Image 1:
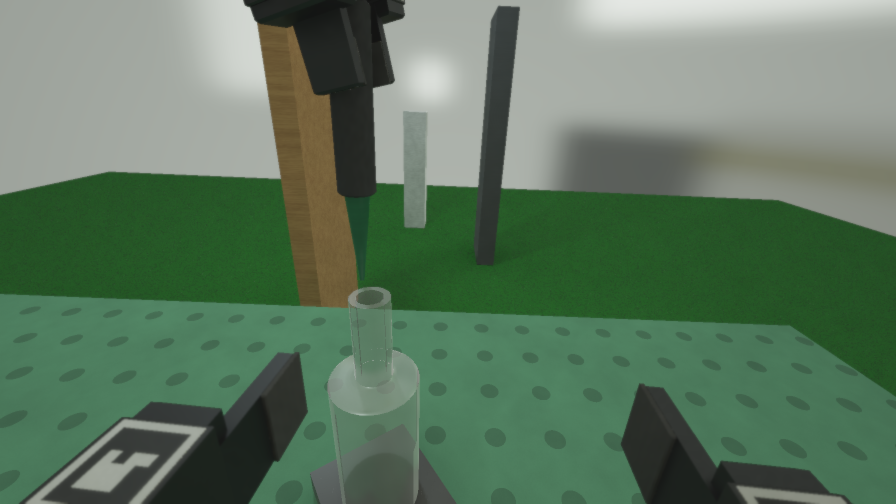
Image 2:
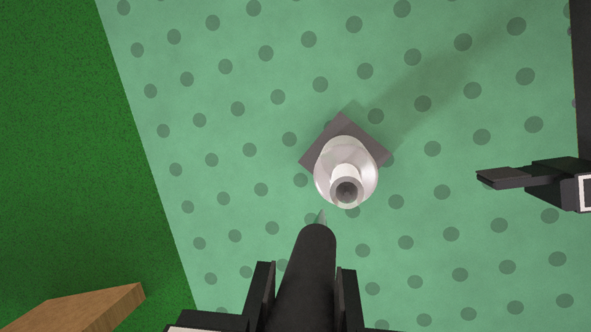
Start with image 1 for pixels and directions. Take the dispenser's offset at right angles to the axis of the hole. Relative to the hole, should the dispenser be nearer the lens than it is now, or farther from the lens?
Nearer
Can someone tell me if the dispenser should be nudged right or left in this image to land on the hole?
It should be nudged right.
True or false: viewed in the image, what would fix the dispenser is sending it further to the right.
True
